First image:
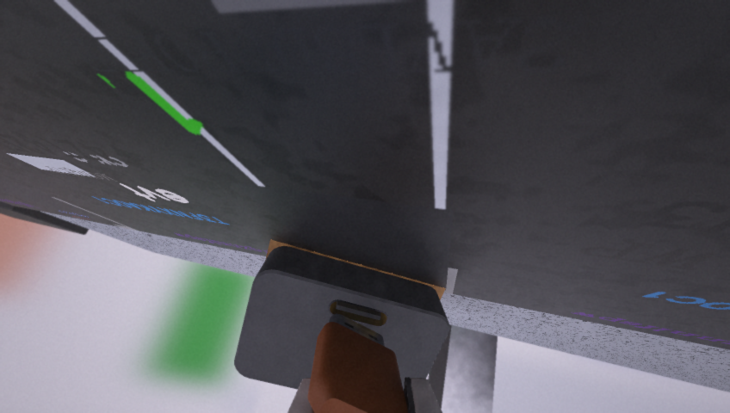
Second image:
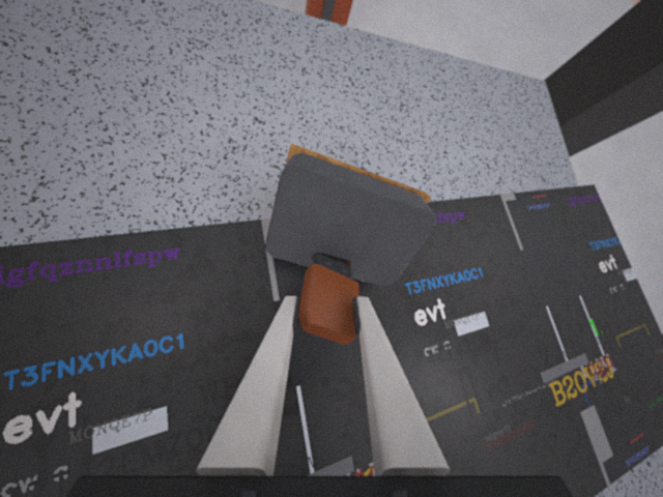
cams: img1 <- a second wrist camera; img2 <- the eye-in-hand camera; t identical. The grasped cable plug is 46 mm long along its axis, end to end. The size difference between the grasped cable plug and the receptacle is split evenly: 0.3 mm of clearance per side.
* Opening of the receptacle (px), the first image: [358, 313]
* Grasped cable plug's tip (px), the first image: [356, 330]
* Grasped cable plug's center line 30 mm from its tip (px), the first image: [358, 383]
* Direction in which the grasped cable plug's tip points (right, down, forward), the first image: [-0.05, -0.20, 0.98]
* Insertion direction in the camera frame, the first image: [-0.01, -0.32, 0.95]
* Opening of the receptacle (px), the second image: [331, 261]
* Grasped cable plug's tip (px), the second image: [333, 264]
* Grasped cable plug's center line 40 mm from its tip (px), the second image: [330, 323]
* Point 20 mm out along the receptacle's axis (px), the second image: [331, 283]
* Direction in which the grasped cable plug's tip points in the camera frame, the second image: [0.05, -0.68, 0.74]
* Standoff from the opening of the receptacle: 6.8 mm
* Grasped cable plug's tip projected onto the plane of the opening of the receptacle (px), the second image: [333, 257]
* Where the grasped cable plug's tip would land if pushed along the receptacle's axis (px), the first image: [356, 320]
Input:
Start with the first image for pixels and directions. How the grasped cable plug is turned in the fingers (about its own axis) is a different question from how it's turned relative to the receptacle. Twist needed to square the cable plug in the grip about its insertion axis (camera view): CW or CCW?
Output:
CCW
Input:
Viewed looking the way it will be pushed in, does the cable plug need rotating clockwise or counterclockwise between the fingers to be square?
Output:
counterclockwise
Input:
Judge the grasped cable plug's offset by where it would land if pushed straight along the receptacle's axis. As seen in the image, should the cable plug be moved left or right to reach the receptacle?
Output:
Right
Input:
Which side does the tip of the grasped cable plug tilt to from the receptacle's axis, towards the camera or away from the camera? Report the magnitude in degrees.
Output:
Away, 7 degrees
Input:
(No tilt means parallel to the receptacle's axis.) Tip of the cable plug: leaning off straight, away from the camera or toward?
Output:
Away
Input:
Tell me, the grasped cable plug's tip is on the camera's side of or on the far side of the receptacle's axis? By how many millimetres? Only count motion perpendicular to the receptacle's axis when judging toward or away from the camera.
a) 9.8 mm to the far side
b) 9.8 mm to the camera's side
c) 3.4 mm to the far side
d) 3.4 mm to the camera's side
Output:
c
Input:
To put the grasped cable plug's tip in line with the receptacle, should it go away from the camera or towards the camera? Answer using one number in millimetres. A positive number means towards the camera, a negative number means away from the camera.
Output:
3.4
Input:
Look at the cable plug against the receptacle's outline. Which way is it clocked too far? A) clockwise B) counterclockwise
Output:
A
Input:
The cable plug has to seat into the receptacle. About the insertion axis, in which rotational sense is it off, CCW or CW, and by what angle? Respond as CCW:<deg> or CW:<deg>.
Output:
CW:13
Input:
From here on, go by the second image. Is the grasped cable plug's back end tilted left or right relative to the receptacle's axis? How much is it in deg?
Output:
Left, 2 degrees
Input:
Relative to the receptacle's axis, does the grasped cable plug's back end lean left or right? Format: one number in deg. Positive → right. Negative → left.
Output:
-2
